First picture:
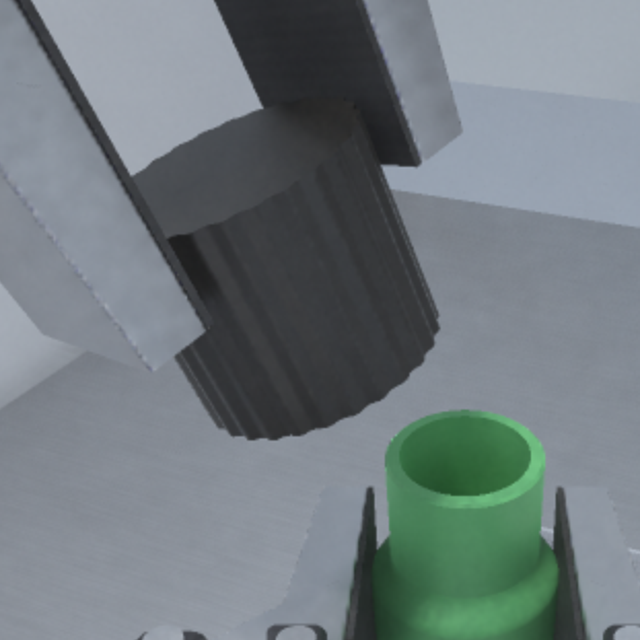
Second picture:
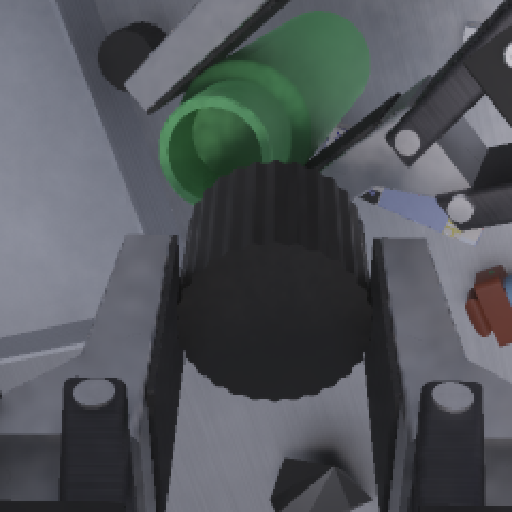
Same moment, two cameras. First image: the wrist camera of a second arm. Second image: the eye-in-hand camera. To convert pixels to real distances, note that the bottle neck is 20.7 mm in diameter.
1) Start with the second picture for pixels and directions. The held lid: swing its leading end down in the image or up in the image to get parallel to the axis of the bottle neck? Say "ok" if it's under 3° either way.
down
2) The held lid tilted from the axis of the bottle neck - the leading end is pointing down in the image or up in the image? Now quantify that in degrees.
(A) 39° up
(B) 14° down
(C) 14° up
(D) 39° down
C
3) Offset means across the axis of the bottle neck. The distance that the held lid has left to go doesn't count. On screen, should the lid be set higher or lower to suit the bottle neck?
higher
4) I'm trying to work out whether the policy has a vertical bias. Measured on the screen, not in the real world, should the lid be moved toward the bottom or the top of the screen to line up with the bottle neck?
Top
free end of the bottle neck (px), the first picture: [465, 454]
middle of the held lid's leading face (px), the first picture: [322, 359]
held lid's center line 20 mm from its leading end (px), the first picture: [239, 192]
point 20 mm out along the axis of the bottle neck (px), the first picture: [465, 313]
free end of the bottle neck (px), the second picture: [214, 155]
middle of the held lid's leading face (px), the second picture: [275, 238]
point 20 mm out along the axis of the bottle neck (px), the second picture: [179, 186]
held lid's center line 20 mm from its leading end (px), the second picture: [274, 314]
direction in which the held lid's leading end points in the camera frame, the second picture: [-0.01, -0.58, 0.81]
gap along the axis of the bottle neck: 18 mm
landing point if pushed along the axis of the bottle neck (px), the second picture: [298, 207]
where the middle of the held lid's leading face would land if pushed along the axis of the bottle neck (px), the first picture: [336, 483]
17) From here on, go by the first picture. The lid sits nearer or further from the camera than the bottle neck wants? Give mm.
Nearer, 5 mm.
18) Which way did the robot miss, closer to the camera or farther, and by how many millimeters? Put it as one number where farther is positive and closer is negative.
-5 mm
